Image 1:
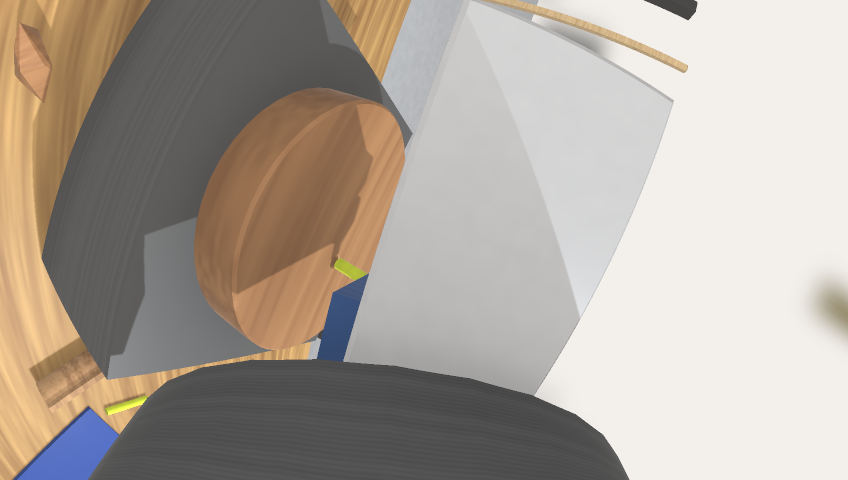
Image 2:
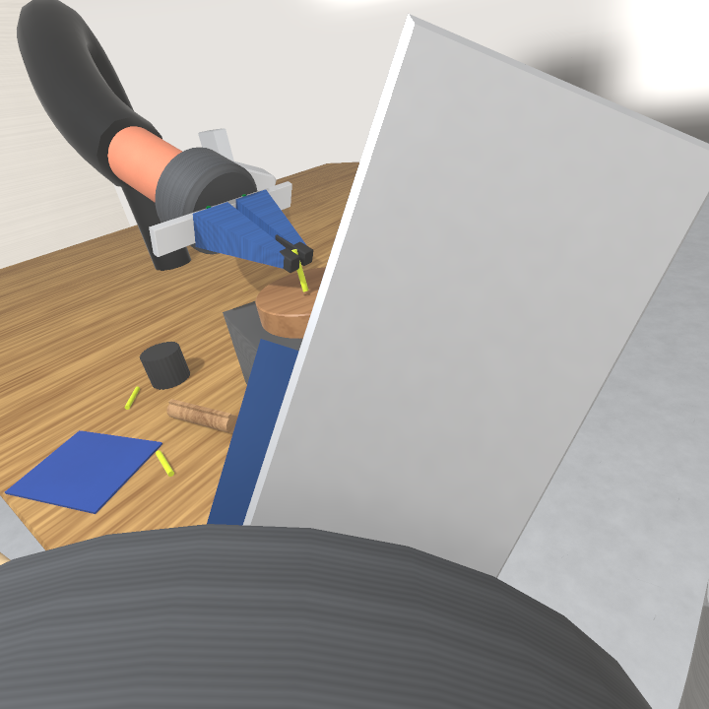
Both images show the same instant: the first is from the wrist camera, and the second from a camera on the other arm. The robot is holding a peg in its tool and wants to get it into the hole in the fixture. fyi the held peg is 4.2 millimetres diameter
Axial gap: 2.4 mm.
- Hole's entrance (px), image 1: (335, 261)
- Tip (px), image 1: (338, 263)
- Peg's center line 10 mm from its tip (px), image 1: (359, 276)
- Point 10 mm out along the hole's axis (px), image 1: (357, 273)
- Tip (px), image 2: (305, 290)
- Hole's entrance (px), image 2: (307, 294)
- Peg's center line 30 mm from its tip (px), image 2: (294, 250)
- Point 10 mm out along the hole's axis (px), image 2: (304, 281)
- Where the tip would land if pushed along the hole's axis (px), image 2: (306, 293)
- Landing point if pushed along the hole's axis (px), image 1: (333, 260)
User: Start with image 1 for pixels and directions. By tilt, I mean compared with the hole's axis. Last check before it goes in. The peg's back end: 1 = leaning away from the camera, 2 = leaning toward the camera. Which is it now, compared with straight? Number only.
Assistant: 2
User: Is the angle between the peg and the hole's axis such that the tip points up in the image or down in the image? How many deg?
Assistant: Up, 2 degrees
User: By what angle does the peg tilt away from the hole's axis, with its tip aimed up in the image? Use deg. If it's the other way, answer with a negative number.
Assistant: 2
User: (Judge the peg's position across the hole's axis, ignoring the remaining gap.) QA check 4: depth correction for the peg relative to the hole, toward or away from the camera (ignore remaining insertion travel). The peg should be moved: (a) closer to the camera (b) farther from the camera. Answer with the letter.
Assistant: b
